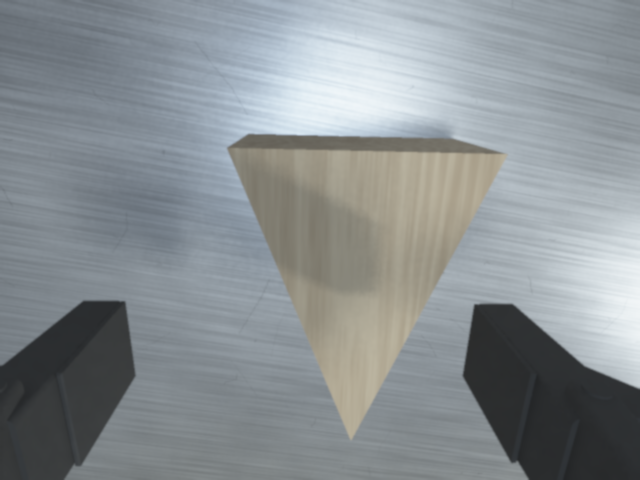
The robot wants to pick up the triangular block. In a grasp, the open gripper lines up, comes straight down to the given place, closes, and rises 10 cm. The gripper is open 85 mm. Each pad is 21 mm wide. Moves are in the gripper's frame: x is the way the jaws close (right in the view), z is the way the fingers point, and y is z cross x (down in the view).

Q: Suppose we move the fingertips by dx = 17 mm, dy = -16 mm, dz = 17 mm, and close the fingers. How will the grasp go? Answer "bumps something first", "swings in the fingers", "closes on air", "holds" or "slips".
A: closes on air
